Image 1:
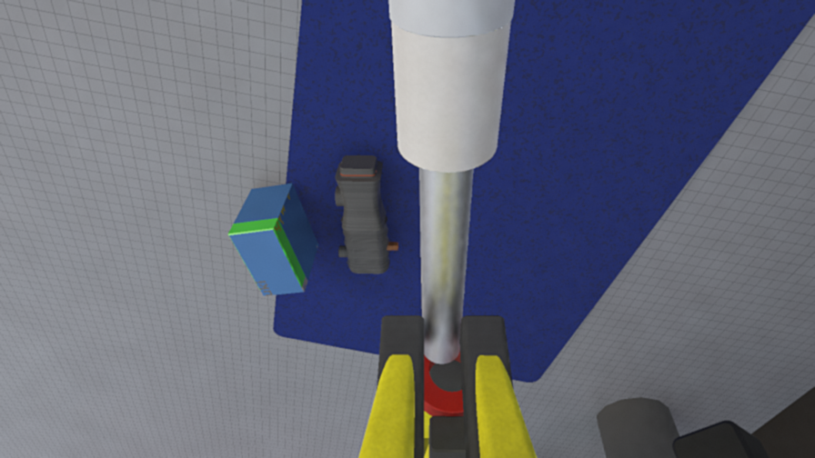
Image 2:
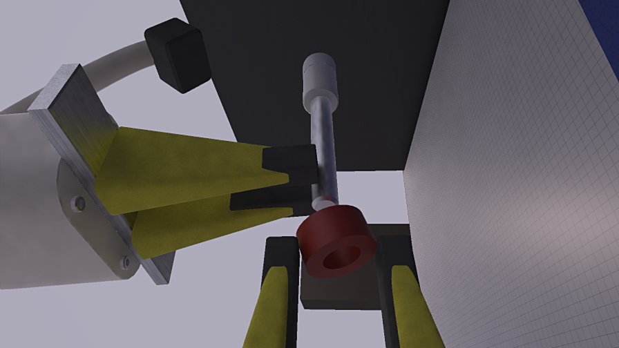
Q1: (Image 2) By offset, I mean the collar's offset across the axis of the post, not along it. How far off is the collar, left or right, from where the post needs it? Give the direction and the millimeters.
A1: 1.1 mm right
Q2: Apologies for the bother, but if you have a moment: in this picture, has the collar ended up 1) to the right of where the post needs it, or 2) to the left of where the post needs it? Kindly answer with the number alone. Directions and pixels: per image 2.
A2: 1
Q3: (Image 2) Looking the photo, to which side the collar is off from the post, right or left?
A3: Right
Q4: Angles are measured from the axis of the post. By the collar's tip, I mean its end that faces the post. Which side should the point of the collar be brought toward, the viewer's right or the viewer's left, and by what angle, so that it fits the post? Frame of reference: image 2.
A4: The viewer's right, 16.0°
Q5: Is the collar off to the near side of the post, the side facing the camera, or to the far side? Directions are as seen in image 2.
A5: near
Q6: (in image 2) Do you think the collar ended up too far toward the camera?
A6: Yes
